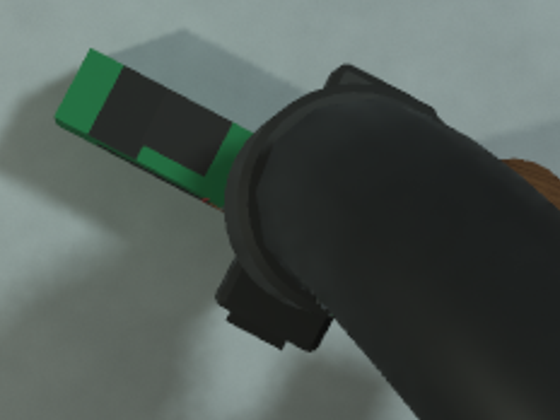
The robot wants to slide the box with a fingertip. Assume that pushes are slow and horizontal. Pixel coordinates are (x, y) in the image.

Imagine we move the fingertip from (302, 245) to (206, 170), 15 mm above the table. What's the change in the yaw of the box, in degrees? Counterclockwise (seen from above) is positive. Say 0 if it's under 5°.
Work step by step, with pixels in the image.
In the image, it goes mostly left.
The center of mass is at (165, 135).
The push's line passes through the center of mass.
Pushing left, through the center of mass, slides it with almost no turn.
Answer: 0
